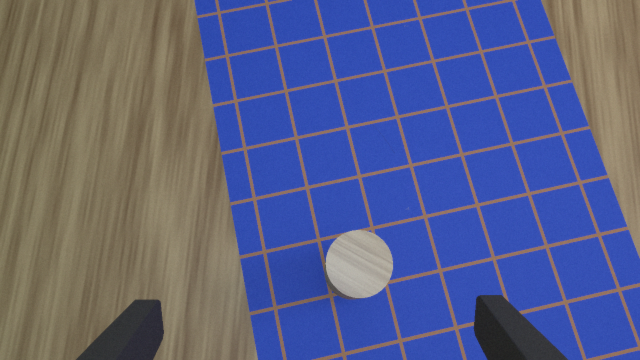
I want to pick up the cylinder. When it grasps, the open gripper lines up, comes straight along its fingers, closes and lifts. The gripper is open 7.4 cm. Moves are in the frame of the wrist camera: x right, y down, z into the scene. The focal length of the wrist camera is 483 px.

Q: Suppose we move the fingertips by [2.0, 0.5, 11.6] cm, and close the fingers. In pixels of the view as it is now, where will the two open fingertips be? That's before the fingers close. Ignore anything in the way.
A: [282, 258] and [438, 256]

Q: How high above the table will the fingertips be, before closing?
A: 4.5 cm

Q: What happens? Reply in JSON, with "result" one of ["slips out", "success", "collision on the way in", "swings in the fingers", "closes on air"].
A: {"result": "success"}
